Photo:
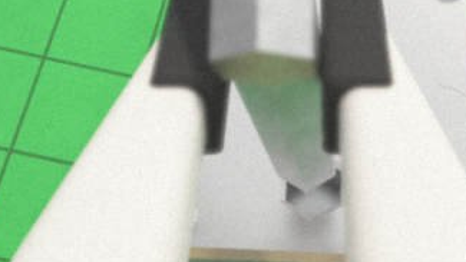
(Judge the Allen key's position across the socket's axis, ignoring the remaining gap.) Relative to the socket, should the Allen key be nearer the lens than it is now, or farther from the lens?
Farther
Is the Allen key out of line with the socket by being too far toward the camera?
Yes
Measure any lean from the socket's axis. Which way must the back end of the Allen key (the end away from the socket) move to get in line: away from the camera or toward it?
Away from the camera
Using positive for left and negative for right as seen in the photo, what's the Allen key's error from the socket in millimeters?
+0.7 mm
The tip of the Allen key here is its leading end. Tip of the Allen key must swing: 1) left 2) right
1
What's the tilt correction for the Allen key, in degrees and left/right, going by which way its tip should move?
2.5° left
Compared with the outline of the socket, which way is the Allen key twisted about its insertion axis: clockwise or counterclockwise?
It's twisted counterclockwise.
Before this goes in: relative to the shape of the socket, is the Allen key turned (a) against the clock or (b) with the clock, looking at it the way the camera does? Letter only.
a
